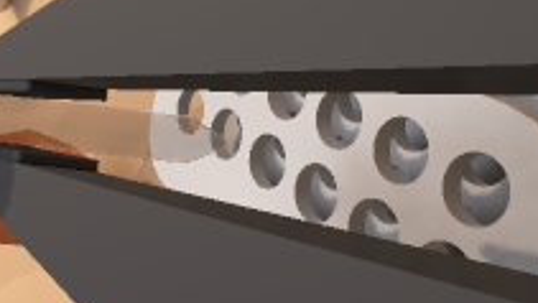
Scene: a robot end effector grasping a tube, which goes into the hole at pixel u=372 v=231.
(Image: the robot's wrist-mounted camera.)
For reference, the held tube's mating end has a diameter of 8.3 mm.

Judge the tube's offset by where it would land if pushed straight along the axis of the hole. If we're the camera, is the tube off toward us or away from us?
away from us
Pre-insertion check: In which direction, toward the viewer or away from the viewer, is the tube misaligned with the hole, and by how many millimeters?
Away from the viewer, 4 mm
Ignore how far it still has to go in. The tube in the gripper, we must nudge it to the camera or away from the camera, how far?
To the camera, 4 mm.
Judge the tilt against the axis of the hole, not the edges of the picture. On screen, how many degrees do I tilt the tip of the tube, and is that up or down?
4.1°, up
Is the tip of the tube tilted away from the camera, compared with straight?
Yes
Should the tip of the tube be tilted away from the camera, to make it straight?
No
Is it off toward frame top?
Yes
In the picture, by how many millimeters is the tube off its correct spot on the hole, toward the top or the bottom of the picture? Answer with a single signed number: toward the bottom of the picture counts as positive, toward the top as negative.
-15 mm
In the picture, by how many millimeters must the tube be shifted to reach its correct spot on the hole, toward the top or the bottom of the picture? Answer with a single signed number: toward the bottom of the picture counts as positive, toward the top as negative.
+15 mm
